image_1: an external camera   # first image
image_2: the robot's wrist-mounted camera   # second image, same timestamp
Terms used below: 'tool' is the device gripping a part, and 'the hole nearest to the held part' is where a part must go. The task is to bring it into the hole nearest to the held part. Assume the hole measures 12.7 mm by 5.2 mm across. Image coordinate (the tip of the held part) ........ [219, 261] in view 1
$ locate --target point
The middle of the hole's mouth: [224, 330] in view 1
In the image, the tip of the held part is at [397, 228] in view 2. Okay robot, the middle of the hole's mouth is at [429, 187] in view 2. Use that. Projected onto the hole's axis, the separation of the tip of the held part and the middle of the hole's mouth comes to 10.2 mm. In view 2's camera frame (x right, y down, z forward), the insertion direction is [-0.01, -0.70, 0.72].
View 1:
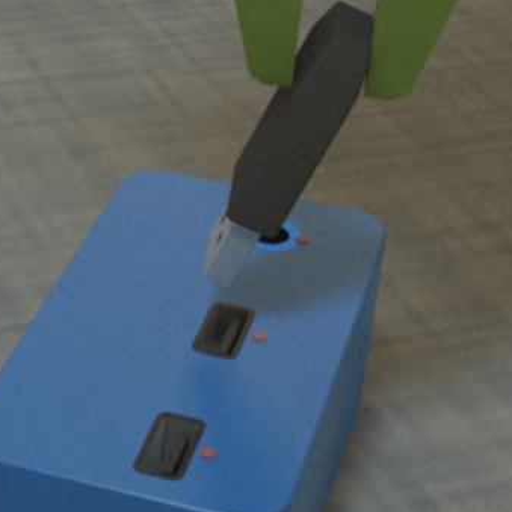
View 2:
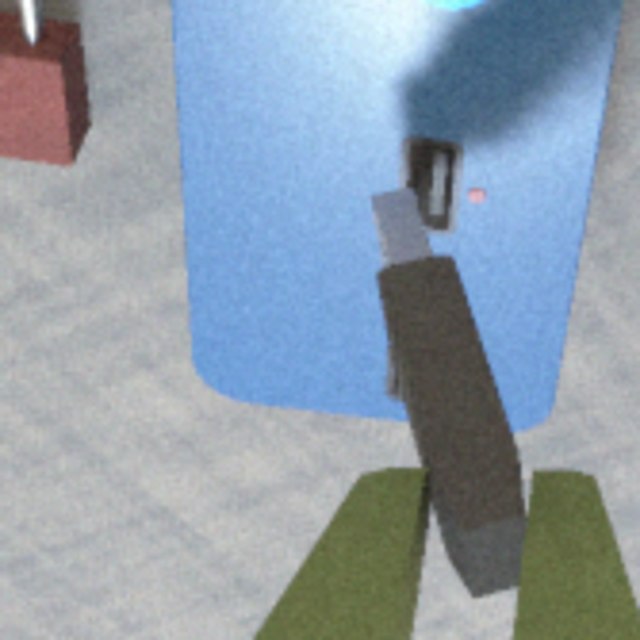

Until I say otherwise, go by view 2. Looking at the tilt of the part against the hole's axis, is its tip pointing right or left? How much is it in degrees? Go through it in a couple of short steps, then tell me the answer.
Tip at [397, 228]
30 mm back along its center line: [461, 439]
If it were straight, that would be at [350, 440]
The difference has a component of 108.6 px right
At about 10.57 px/mm, that's 108.6 / 10.57 = 10.3 mm
Its rear end leans asin(10.3 / 30) = 20° that way, so its tip points left
Answer: left, 20°
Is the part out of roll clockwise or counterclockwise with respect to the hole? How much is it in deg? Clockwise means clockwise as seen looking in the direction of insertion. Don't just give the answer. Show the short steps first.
Across its tip, its midline runs from [376, 233] to [417, 224]
Matched to the hole, that would run from [376, 230] to [417, 226]
So it's rolled about 9° counterclockwise
Answer: counterclockwise, 9°
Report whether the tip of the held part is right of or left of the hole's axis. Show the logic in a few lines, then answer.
Tip at [397, 228], hole at [429, 187]
Gap along the axis ≈ 10.2 mm
Pushed straight in, it lands at [410, 168]
Its miss has a component of 23.1 px left
Scale that way ≈ 8.97 px/mm
Offset = 23.1 / 8.97 = 2.6 mm
Answer: left
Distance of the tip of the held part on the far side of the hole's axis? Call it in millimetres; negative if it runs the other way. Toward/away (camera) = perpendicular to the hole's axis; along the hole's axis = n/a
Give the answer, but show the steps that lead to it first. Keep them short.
View 2: tip at [397, 228], hole at [429, 187]
View 1: tip at [219, 261], hole at [224, 330]
Let g be the gap along the axis, d the offset away from view 2's camera, and s the offset to the right in view 2
s ≈ -2.6 mm
In view 2 it looks 5.1 mm out along the axis: 0.67 g + 0.74 d + 0.01 s = 5.1
In view 1 it looks 10.1 mm out along the axis: 0.83 g - 0.53 d - 0.15 s = 10.1
Solving: g = 10.2 mm, d = -2.3 mm
Answer: -2.3
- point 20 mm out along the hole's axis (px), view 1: [236, 216]
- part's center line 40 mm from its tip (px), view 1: [340, 51]
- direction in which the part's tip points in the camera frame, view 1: [-0.38, 0.74, 0.55]
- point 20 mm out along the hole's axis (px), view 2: [404, 311]
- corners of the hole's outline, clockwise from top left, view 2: [409, 141], [456, 148], [448, 230], [404, 224]
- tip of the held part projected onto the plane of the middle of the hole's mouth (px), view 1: [213, 318]
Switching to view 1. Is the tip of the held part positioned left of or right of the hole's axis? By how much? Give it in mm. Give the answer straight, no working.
left, 1.8 mm
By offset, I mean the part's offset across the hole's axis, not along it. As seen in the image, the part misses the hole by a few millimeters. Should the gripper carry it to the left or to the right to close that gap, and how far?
To the right, 1.8 mm
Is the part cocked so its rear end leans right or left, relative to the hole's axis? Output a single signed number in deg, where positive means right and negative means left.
20
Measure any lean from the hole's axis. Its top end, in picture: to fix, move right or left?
left
